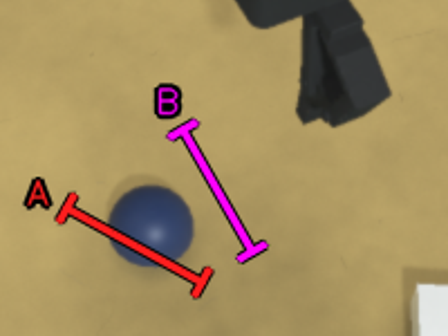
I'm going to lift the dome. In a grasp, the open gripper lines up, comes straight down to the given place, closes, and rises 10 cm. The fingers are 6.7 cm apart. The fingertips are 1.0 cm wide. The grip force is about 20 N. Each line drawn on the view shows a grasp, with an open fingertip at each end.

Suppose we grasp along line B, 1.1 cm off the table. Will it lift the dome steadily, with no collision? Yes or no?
No
